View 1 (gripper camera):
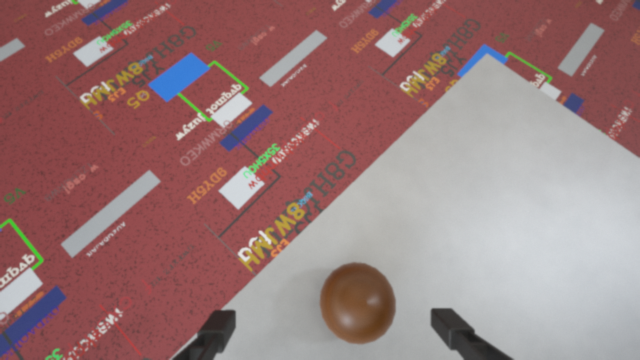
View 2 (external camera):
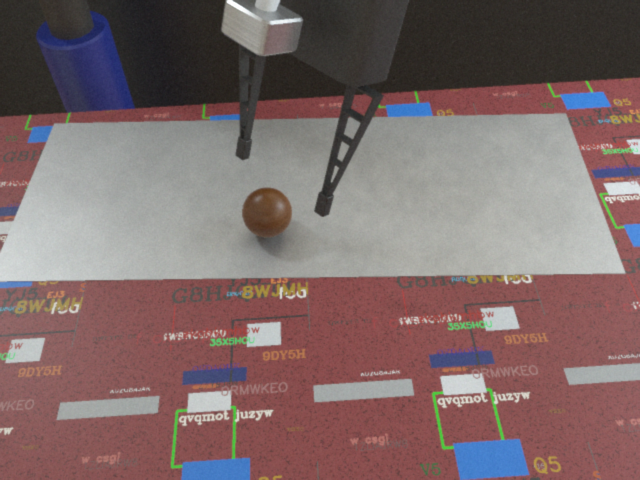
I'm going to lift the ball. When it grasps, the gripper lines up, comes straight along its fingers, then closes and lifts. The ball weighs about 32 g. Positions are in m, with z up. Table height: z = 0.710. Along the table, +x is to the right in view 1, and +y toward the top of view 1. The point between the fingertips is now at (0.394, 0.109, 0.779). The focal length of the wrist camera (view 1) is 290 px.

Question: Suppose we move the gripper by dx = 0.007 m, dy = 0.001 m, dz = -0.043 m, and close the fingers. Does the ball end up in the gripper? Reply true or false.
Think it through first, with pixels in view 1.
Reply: Open fingertips: (265, 310) and (414, 309)
Their height above the table: 0.026 m
Way in: clear.
The fingers overlap it by 0.019 m from their tips.
Width at the pads: 0.044 m
Once gripped, the pads press on it about 15° from head-on.
Weight: about 32 g
Center of mass: (357, 301)
The pads can hold that.
Answer: true

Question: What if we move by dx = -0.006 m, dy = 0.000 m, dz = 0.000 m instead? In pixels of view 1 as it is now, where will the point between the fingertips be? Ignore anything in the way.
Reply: (320, 319)

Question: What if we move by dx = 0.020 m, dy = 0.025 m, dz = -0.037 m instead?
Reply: (361, 266)

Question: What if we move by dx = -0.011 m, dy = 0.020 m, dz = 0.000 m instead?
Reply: (310, 272)

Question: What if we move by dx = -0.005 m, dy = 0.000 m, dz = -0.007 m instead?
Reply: (322, 316)

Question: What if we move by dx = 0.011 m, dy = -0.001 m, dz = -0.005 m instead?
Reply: (355, 318)
